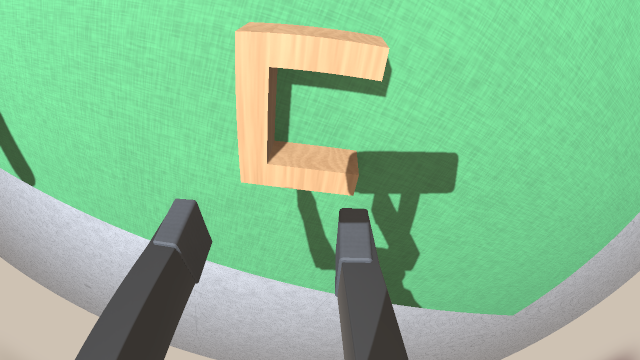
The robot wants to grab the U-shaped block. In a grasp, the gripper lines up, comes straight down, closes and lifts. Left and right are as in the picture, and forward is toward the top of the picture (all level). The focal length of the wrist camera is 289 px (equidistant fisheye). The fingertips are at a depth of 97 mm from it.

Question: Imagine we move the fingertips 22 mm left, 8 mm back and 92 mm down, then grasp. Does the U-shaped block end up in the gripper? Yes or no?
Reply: Yes
